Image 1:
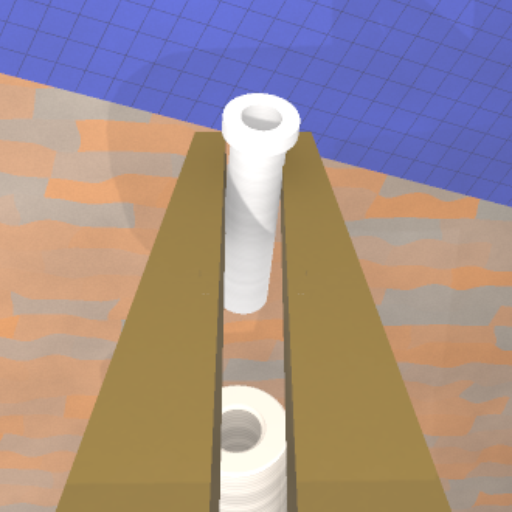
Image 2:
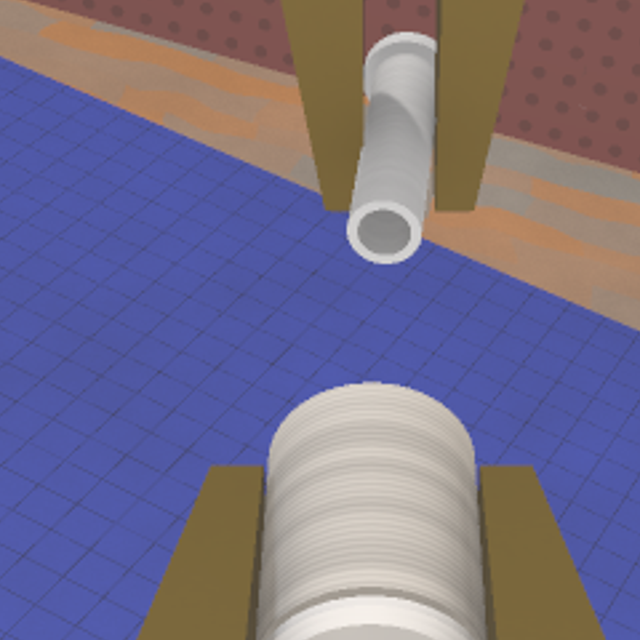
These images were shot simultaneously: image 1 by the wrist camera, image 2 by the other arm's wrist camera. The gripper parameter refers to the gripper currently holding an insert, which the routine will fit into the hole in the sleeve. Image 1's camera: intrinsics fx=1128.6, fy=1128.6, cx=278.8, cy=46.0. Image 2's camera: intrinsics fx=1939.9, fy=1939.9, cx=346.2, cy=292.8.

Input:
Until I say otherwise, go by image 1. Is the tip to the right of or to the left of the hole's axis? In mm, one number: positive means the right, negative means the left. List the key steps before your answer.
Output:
Tip at (241, 294), hole at (236, 427)
Gap along the axis ≈ 29.7 mm
Pushed straight in, it lands at (243, 434)
Its miss has a component of 7.1 px to the right
Scale that way ≈ 6.93 px/mm
Offset = 7.1 / 6.93 = 1.0 mm
Answer: 1.0
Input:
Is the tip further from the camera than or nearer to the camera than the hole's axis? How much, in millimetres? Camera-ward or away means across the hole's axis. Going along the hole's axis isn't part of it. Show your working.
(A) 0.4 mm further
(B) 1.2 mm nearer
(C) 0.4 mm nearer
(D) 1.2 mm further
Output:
Image 1: tip at (241, 294), hole at (236, 427)
Image 2: tip at (384, 232), hole at (371, 461)
Let g be the gap along the axis, d the offset away from image 1's camera, and s the offset to the right in image 1
s ≈ 1.0 mm
In image 1 it looks 16.2 mm out along the axis: 0.58 g + 0.81 d = 16.2
In image 2 it looks 19.9 mm out along the axis: 0.64 g - 0.77 d - 0.02 s = 19.9
Solving: g = 29.6 mm, d = -1.2 mm
Answer: B
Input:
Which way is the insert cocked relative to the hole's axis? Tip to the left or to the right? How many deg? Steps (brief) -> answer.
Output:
Tip at (241, 294)
20 mm back along its center line: (254, 179)
If it were straight, that would be at (240, 178)
The difference has a component of 14.5 px to the right
At about 8.45 px/mm, that's 14.5 / 8.45 = 1.7 mm
Its rear end leans asin(1.7 / 20) = 5° that way, so its tip points to the left
Answer: Left, 5 degrees
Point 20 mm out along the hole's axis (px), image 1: (234, 336)
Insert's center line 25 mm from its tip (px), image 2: (405, 93)
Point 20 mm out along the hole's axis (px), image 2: (371, 307)
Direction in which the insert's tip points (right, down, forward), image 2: [-0.10, 0.57, -0.82]
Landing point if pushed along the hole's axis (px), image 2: (385, 449)
